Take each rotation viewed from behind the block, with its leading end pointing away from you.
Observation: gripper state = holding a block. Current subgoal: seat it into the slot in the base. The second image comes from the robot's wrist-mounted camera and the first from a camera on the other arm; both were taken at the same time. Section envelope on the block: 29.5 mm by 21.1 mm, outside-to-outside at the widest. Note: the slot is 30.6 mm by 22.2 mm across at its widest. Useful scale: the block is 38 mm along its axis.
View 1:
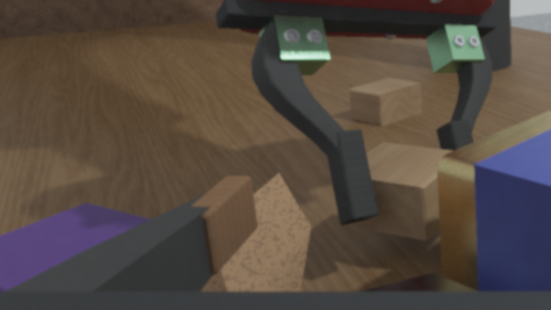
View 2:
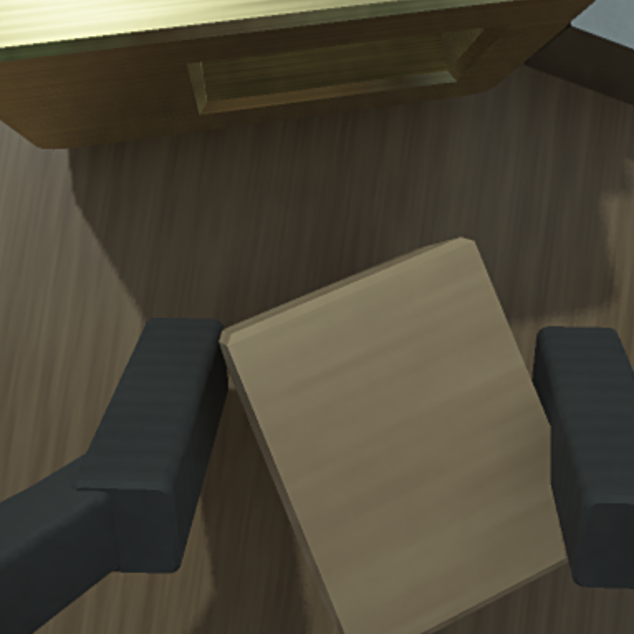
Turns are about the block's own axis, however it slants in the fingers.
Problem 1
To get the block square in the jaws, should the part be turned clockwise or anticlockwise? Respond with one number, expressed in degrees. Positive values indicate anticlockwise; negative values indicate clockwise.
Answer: 15
